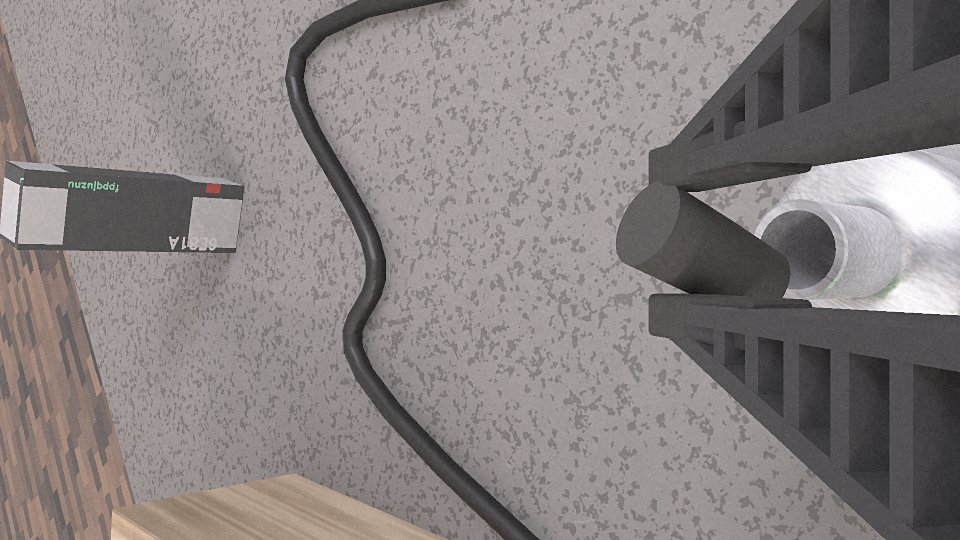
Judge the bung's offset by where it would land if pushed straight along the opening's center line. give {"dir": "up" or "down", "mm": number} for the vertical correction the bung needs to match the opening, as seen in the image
{"dir": "up", "mm": 5}

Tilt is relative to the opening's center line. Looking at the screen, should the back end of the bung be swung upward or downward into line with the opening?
downward

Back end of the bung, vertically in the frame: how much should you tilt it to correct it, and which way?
23°, down

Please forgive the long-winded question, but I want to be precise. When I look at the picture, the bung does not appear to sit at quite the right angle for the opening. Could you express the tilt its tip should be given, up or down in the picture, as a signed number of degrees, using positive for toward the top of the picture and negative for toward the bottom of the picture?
+23°

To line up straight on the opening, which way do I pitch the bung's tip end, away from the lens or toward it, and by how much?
Away from the lens, 20°

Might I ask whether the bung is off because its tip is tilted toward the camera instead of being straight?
Yes

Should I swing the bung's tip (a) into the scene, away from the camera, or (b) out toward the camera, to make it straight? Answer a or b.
a
